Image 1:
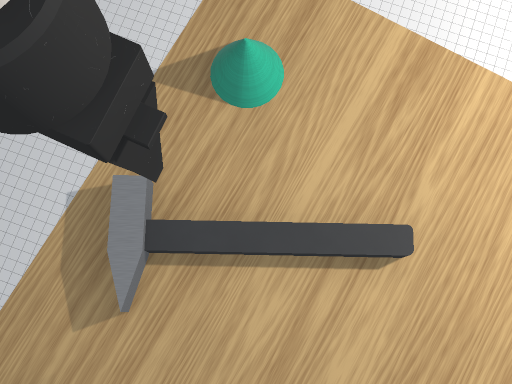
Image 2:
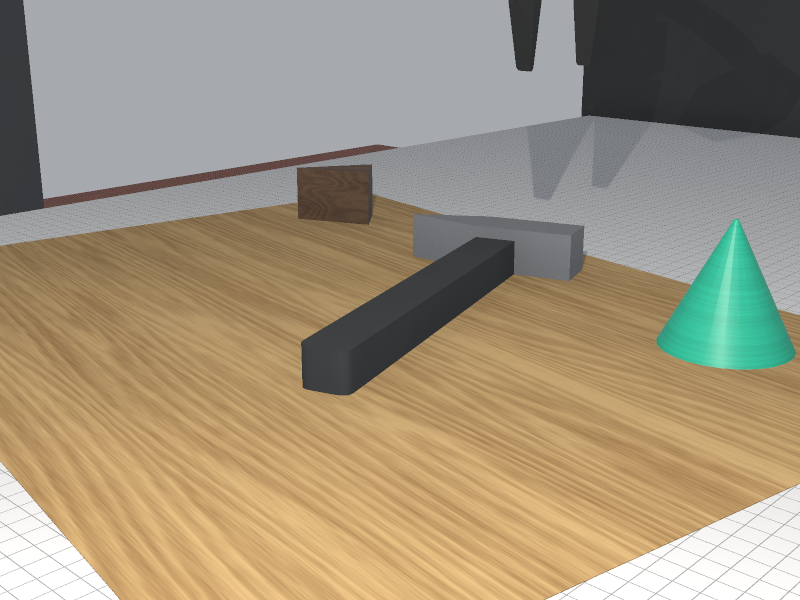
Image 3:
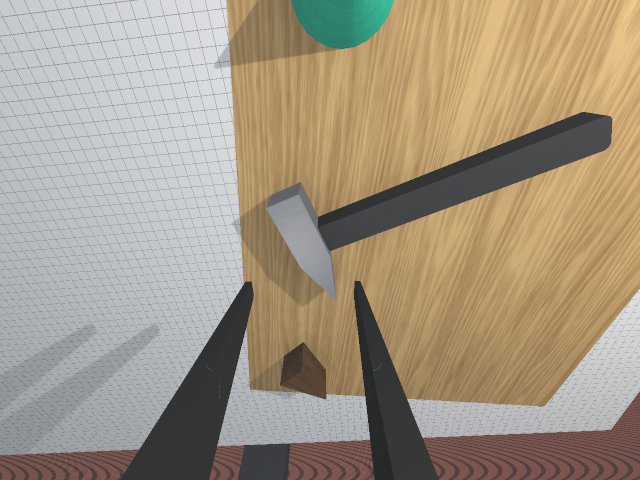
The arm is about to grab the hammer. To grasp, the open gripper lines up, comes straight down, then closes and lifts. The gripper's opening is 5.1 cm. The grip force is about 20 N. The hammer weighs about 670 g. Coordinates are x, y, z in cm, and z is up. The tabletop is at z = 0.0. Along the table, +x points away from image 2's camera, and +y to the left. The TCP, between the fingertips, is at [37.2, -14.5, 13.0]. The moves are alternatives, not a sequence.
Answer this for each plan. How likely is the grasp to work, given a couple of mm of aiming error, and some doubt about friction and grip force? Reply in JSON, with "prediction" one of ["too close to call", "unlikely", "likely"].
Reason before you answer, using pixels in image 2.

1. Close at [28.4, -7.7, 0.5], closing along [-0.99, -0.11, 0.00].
Open fingertips: [436, 303] and [450, 332]
Their height above the table: 0.5 cm
Way in: a finger hits the hammer at [428, 275].
Answer: {"prediction": "unlikely"}

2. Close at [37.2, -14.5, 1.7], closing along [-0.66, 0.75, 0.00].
Open fingertips: [520, 260] and [574, 246]
Their height above the table: 1.7 cm
Way in: a finger hits the hammer at [579, 230].
Answer: {"prediction": "unlikely"}
